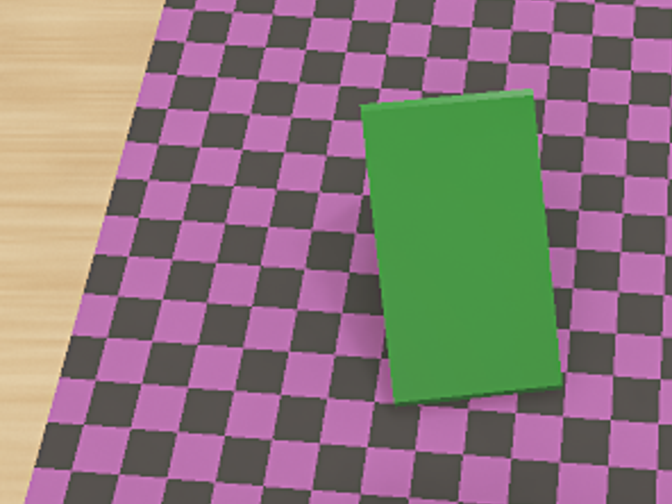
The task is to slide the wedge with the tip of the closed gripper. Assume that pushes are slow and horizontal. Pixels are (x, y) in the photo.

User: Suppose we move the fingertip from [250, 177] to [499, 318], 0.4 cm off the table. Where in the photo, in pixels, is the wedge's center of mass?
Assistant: [461, 228]

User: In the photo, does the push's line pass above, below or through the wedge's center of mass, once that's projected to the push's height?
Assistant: Below it

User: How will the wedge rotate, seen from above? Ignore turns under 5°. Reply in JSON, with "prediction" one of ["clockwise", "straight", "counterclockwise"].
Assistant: {"prediction": "counterclockwise"}
